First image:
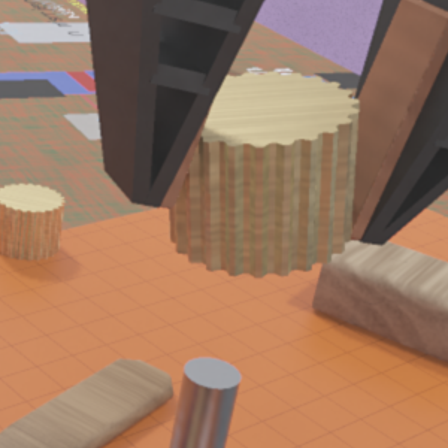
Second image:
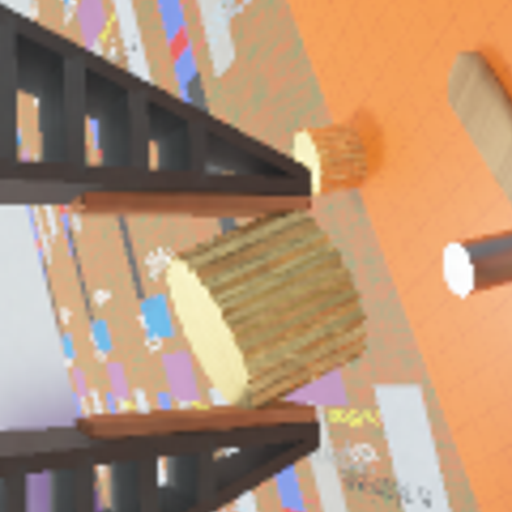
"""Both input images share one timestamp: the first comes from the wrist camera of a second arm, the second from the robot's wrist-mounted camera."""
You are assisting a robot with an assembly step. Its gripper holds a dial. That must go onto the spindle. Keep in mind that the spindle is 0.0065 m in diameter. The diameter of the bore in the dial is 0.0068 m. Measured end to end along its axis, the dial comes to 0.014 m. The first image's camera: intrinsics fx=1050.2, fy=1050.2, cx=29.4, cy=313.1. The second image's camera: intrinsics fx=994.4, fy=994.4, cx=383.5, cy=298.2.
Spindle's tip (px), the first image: [212, 372]
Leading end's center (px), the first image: [258, 231]
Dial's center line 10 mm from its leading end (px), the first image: [259, 144]
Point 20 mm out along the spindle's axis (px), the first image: [245, 211]
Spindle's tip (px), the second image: [457, 269]
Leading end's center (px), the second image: [320, 282]
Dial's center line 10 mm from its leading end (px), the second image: [242, 321]
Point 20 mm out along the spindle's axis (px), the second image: [304, 307]
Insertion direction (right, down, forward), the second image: [0.88, -0.22, 0.42]
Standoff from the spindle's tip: 17.4 mm
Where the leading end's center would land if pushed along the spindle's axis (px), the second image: [452, 251]
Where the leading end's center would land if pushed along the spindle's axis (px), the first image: [229, 370]
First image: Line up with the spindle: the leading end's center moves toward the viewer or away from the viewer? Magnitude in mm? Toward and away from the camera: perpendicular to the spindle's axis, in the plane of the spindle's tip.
1.3 mm toward
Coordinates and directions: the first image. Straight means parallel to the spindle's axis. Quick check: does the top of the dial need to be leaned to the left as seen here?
No.
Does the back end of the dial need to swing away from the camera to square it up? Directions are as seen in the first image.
Yes
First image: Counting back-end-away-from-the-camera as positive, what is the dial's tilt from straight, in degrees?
-6 degrees
